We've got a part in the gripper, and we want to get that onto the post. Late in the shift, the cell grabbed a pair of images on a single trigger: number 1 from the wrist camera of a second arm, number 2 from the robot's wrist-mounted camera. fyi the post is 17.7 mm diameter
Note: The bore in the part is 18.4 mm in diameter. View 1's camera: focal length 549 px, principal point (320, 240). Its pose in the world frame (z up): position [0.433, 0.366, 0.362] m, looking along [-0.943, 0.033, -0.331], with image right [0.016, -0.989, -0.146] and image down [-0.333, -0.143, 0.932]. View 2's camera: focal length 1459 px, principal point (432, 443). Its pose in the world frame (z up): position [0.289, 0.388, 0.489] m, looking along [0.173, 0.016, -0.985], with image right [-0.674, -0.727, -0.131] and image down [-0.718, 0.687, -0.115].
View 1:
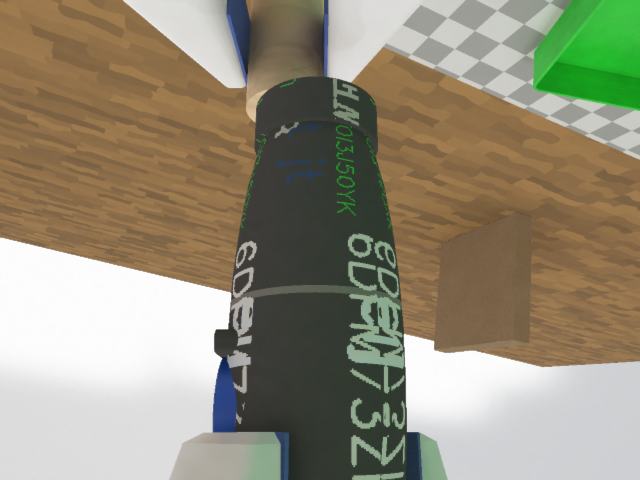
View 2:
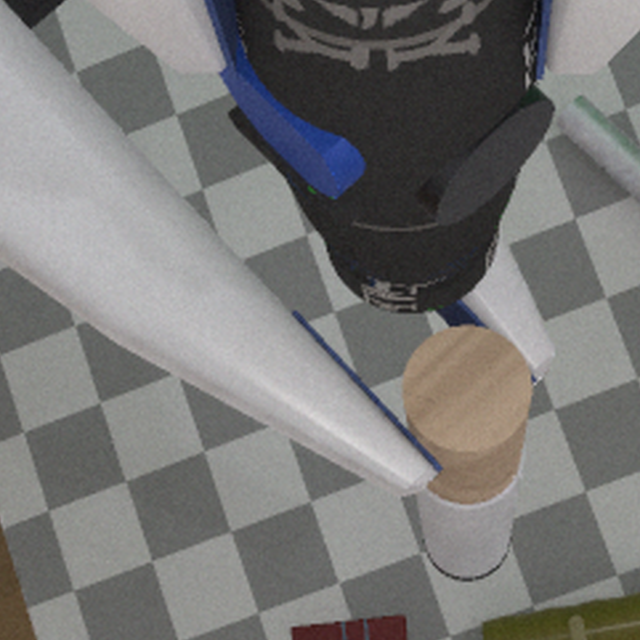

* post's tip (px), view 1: (285, 110)
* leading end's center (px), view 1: (316, 112)
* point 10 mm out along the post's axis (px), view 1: (284, 150)
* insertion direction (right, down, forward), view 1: [0.00, -0.94, 0.33]
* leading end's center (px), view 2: (411, 231)
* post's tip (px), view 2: (467, 388)
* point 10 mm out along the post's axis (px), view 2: (467, 368)
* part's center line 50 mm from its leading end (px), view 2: (392, 47)
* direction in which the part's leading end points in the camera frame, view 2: [0.02, 0.21, 0.98]
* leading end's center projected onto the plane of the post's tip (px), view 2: (414, 261)
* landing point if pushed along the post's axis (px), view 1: (316, 60)
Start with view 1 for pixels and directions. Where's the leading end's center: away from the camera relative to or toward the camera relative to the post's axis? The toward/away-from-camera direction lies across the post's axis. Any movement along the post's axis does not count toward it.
toward
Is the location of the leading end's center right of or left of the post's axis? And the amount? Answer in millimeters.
right, 6.5 mm
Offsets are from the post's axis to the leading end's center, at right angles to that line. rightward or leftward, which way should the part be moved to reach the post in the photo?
leftward
